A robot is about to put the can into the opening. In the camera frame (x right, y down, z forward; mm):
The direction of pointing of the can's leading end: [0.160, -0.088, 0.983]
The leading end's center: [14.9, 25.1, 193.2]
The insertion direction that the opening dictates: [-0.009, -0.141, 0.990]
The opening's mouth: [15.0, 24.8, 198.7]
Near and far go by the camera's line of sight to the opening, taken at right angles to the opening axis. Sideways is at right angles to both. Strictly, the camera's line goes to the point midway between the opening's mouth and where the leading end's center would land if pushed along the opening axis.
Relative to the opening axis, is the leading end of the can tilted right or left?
Right
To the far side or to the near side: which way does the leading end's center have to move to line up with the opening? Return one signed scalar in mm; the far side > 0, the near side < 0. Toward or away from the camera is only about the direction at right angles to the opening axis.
0
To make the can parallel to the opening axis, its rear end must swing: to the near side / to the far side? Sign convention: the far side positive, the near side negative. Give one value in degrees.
+6
